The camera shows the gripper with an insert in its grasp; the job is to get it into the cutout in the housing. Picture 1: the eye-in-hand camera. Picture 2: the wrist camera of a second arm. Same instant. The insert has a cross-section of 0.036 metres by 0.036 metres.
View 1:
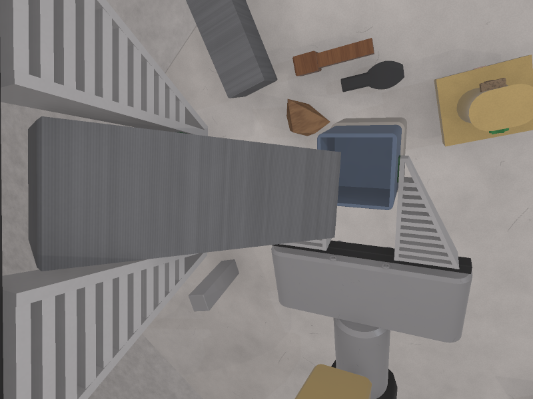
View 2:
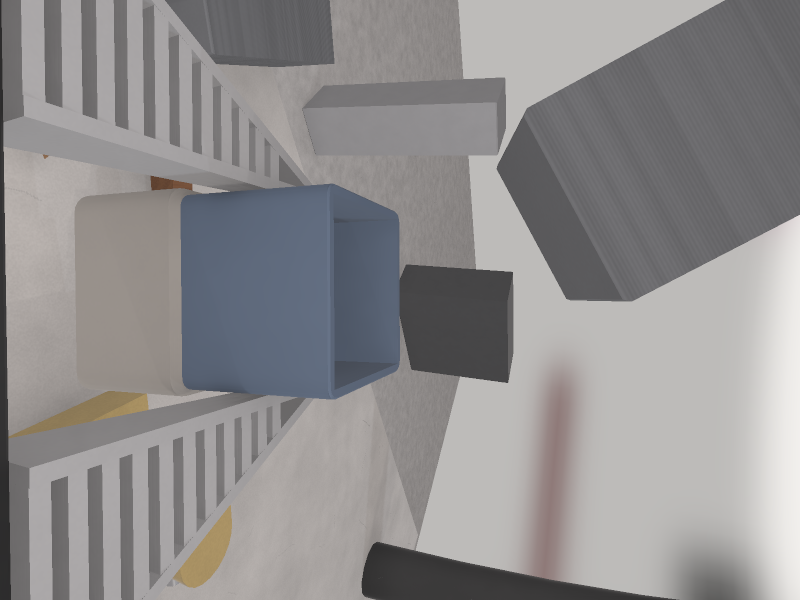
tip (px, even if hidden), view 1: [308, 191]
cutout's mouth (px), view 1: [354, 171]
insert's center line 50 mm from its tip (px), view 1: [212, 190]
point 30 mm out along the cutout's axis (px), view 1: [342, 187]
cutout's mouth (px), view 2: [370, 291]
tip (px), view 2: [548, 222]
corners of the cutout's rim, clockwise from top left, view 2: [333, 193], [397, 219], [397, 363], [334, 389]
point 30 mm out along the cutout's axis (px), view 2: [506, 291]
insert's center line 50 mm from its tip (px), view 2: [779, 100]
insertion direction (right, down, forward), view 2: [-0.95, 0.00, 0.32]
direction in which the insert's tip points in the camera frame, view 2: [-0.88, 0.47, 0.05]
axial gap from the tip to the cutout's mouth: 38.3 mm
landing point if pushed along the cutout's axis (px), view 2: [369, 230]
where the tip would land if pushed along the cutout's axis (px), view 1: [329, 171]
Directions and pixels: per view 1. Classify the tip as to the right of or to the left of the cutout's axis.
left
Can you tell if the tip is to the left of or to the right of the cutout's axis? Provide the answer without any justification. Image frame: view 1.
left
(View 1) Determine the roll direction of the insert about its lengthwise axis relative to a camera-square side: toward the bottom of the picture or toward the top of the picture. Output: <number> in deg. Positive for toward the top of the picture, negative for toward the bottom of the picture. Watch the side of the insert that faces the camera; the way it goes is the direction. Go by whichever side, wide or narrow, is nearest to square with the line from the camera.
-4
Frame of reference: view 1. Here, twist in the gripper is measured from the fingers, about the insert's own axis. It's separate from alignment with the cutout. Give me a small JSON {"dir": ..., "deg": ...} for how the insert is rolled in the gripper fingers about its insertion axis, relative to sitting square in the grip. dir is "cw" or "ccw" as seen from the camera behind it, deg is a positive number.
{"dir": "cw", "deg": 5}
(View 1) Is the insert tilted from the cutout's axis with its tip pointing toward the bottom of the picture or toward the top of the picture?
down
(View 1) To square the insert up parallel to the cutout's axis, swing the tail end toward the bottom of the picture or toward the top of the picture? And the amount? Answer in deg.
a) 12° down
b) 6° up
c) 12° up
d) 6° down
a
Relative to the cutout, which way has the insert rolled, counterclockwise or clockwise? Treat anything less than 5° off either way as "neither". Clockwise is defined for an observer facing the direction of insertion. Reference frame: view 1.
neither
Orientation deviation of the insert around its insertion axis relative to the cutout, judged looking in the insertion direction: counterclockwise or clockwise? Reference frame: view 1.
counterclockwise
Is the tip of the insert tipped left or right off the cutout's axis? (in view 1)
right
